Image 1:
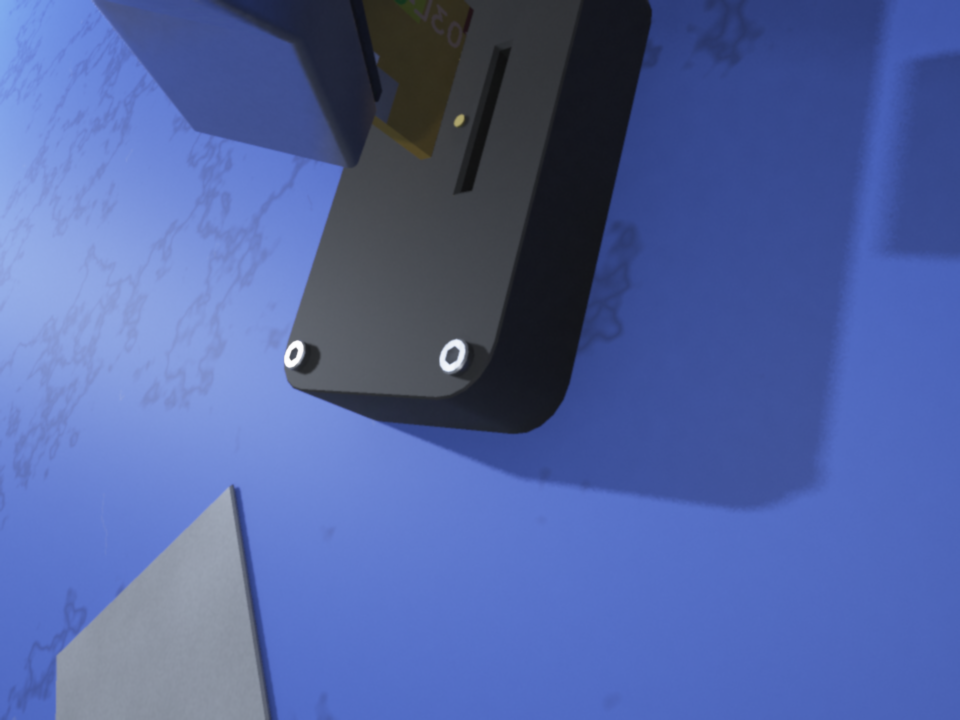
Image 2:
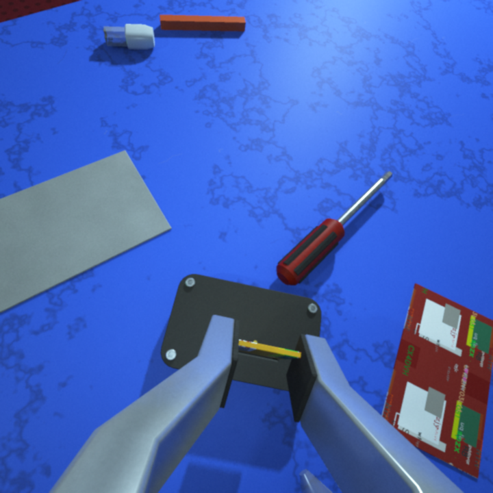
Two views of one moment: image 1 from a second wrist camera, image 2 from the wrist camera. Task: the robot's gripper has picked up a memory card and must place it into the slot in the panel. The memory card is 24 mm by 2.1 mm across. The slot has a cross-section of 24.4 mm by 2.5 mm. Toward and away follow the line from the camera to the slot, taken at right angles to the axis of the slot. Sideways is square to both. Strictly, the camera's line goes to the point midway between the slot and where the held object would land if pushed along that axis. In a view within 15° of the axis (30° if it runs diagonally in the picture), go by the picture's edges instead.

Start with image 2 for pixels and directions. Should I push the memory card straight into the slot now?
Yes. It's lined up and straight, so push it straight in.
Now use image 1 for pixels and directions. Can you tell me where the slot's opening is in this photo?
(483, 115)
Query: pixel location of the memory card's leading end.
(448, 84)
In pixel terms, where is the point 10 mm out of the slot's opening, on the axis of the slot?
(437, 76)
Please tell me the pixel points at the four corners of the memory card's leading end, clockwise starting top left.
(464, 15), (474, 10), (432, 158), (421, 160)
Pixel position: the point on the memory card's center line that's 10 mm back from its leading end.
(398, 40)
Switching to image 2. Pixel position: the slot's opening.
(253, 352)
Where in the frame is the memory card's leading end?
(256, 352)
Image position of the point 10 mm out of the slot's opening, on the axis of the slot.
(256, 351)
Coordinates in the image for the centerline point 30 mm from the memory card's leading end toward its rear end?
(268, 349)
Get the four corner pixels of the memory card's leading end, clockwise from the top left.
(231, 344), (281, 354), (281, 359), (230, 349)
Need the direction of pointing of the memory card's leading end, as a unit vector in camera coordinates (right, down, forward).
[-0.12, 0.36, 0.92]
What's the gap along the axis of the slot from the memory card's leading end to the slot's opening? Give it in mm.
7.8 mm
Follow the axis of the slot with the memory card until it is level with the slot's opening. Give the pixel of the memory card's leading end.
(253, 352)
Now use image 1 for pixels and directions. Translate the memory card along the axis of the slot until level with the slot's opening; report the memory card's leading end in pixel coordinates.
(484, 114)
